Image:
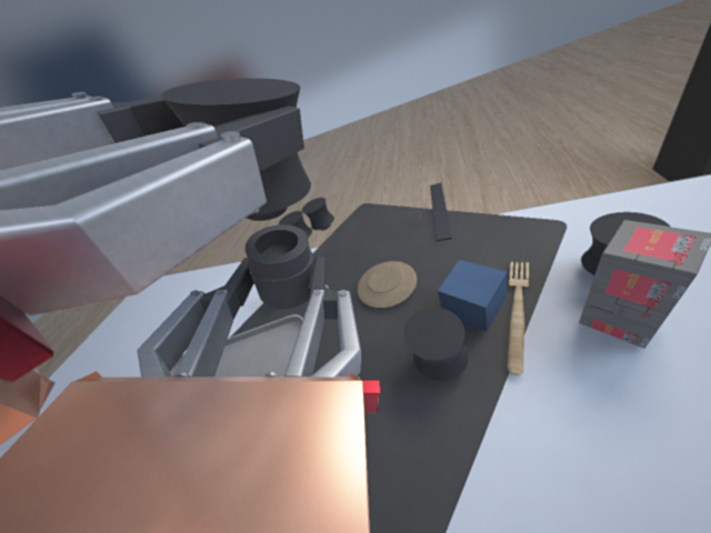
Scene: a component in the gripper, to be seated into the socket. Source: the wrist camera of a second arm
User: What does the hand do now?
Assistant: Move the component 1.9 mm to the right and 2.5 mm away from the viewer. Then slide it straight in.
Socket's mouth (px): (276, 242)
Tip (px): (265, 208)
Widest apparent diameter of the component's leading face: 46 px
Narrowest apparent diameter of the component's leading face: 23 px
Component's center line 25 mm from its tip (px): (254, 164)
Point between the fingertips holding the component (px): (248, 117)
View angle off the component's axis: 60.5°
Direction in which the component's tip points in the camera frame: [0.00, 0.73, 0.69]
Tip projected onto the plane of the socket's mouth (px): (274, 245)
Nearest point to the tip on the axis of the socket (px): (268, 205)
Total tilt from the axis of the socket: 0.0°
